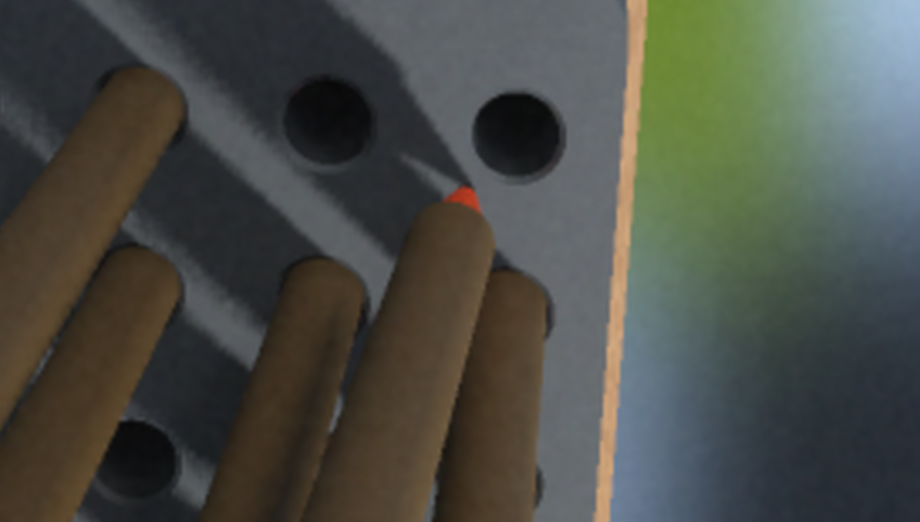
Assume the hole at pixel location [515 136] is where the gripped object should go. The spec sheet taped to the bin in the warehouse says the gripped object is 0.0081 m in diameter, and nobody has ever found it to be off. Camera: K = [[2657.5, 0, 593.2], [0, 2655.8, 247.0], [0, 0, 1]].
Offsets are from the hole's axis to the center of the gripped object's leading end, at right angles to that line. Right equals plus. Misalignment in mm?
-4 mm

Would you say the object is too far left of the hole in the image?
Yes

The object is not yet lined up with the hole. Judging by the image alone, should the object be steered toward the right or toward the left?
Toward the right

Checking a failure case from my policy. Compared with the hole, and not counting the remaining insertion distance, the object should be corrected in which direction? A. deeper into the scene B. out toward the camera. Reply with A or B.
B

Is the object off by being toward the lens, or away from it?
Away from the lens, 6 mm.

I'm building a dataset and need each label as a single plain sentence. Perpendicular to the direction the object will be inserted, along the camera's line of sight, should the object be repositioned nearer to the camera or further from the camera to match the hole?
It should be repositioned nearer to the camera.

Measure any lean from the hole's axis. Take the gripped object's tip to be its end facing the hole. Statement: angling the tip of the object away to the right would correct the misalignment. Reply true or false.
false

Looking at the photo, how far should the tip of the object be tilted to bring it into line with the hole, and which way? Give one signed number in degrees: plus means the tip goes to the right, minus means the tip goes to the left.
-2°
